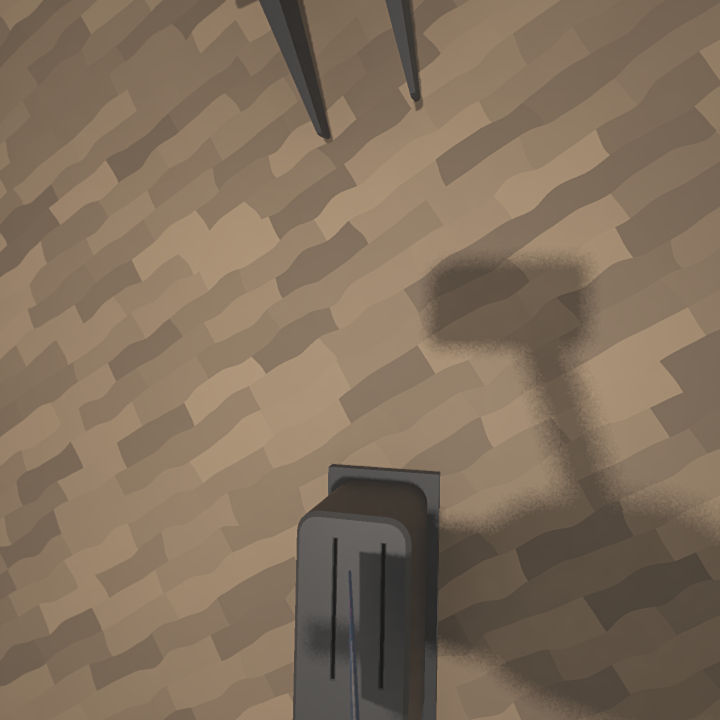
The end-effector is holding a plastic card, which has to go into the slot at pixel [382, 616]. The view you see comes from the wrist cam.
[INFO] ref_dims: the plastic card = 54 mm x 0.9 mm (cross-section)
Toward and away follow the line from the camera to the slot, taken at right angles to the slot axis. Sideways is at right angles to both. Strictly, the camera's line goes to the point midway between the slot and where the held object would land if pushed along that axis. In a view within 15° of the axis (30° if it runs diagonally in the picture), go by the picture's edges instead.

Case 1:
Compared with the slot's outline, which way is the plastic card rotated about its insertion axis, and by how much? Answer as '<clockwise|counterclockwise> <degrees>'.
counterclockwise 2
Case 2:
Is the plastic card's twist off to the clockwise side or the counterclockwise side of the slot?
counterclockwise
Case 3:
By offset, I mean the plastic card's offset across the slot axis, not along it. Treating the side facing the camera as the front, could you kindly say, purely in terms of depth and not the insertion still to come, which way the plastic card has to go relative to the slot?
Toward the front
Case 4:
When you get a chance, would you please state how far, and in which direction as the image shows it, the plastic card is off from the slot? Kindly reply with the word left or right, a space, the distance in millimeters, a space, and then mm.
left 6 mm
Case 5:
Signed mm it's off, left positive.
6 mm
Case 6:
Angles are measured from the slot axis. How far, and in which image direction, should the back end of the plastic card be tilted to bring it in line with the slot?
16° to the left
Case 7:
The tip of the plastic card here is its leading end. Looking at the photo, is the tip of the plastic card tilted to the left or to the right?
To the left.
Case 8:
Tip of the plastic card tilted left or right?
Left
